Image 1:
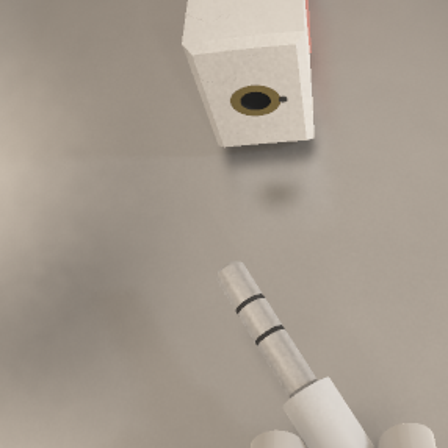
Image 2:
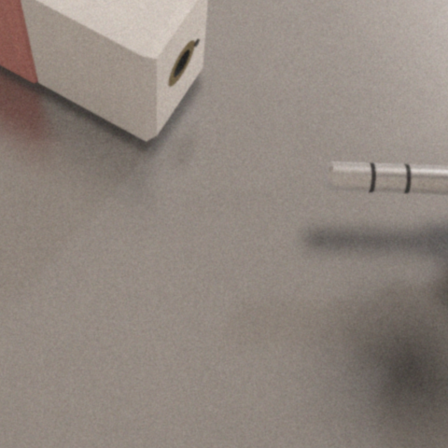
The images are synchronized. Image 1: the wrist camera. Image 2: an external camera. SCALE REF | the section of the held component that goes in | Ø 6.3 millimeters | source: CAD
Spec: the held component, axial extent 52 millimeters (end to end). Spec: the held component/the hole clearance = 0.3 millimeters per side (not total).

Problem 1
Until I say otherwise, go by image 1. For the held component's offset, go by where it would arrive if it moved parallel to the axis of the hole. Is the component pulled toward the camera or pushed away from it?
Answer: pushed
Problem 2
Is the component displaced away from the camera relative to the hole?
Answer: Yes
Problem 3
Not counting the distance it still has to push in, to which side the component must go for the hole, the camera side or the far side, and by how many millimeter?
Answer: To the camera side, 4.2 mm.
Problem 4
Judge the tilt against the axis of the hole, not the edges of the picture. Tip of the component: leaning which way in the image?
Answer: Left
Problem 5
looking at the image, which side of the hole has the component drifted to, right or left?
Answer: left
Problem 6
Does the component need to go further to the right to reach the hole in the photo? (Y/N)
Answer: Y
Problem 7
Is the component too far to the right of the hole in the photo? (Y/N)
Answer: N
